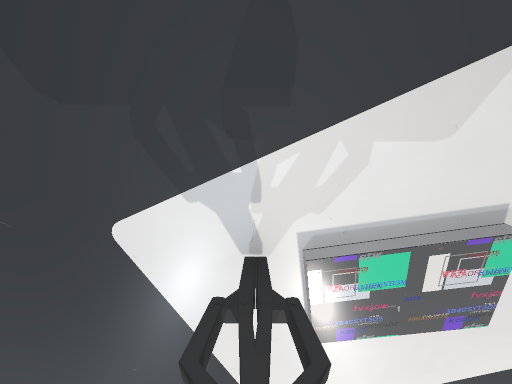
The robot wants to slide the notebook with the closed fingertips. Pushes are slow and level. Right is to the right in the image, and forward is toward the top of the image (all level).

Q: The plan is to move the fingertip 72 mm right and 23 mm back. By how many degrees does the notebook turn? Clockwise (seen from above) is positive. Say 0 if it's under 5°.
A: 0

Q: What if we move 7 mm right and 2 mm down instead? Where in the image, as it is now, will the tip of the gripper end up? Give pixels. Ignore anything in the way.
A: (263, 260)

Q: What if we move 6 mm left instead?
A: (248, 262)

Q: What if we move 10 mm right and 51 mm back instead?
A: (267, 308)

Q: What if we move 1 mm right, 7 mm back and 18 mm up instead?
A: (256, 288)
